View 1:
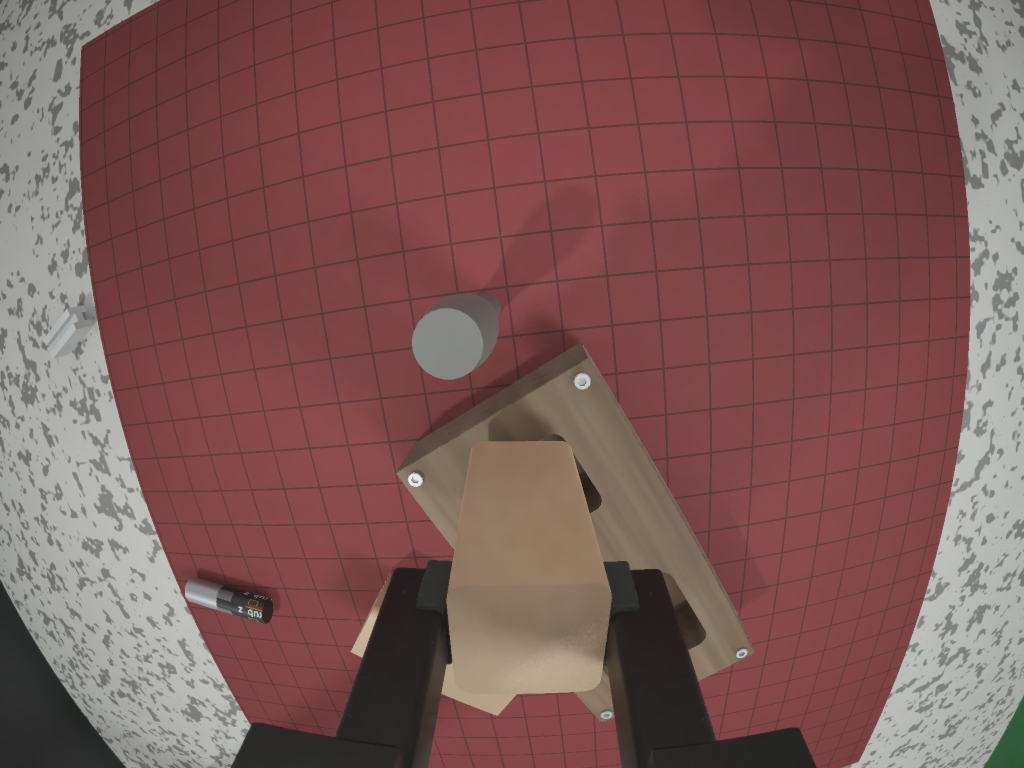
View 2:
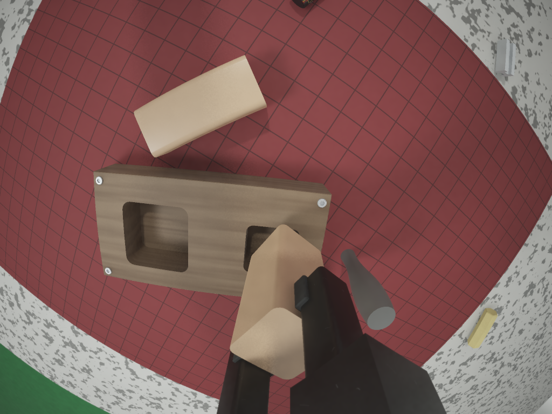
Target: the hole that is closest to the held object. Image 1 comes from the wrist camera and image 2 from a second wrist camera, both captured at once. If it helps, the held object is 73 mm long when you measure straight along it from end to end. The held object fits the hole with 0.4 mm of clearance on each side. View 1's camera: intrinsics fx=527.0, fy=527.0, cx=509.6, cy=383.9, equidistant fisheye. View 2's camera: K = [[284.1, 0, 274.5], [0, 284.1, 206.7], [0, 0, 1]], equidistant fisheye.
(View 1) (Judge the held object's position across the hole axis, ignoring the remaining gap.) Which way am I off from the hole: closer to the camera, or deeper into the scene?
Closer to the camera.

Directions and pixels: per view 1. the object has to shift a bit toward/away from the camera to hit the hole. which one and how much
away, 5.8 mm

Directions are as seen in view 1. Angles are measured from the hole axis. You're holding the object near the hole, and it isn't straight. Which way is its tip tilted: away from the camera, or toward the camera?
toward

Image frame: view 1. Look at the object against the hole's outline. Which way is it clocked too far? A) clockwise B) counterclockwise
A

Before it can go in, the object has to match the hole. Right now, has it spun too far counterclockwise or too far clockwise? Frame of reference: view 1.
clockwise

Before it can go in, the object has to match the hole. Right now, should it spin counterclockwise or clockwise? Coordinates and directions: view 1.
counterclockwise

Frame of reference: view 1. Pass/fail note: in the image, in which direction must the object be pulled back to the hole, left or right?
Right

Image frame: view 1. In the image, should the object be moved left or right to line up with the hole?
Right

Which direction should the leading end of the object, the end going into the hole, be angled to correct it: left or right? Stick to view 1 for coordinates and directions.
right

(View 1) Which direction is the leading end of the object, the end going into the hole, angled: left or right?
left

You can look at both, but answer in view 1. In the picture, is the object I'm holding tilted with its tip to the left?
Yes
